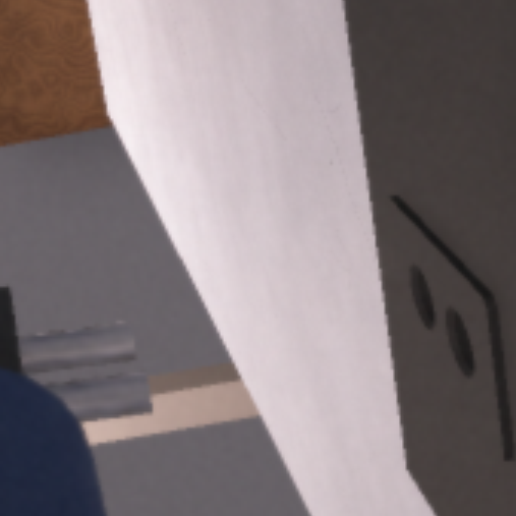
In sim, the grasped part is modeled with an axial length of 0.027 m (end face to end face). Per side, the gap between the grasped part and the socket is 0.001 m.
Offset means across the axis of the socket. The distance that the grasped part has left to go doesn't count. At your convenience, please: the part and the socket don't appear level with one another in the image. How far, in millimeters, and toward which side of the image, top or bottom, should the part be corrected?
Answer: Toward the bottom, 0.7 mm
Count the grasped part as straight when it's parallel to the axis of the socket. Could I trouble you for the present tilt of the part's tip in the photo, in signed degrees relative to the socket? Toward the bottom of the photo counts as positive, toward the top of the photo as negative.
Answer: +2°
